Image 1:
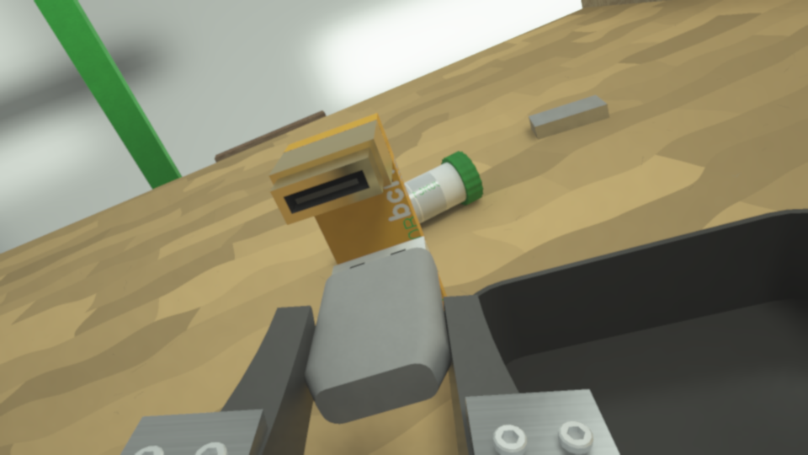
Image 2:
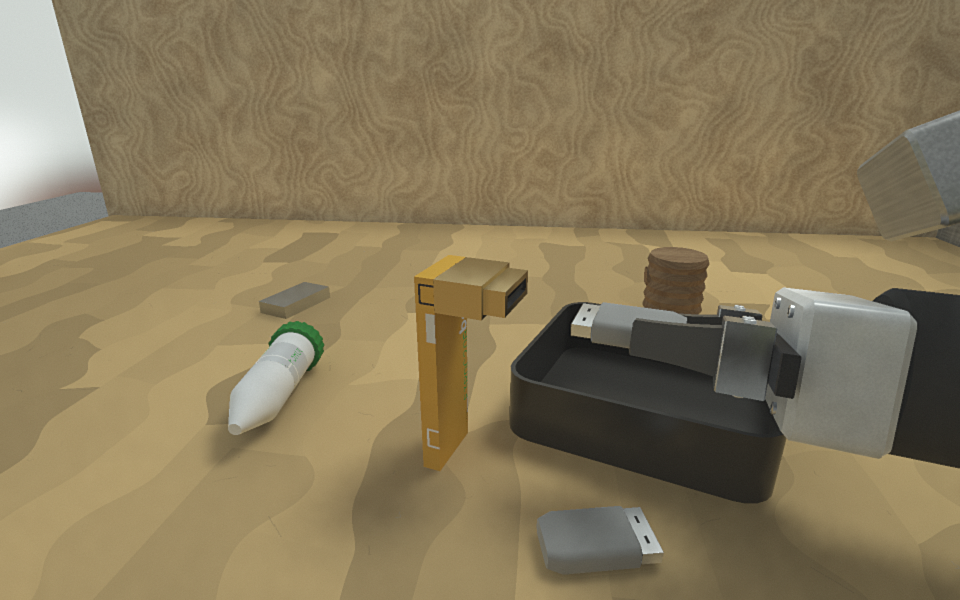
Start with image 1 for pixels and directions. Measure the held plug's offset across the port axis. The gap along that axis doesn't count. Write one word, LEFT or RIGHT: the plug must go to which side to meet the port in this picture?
LEFT

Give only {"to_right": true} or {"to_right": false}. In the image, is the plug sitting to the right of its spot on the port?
{"to_right": true}

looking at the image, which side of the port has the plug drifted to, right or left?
right

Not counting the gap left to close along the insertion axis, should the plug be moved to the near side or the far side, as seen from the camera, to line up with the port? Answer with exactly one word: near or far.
near

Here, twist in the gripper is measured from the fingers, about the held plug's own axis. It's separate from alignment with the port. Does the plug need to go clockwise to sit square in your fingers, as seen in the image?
Yes
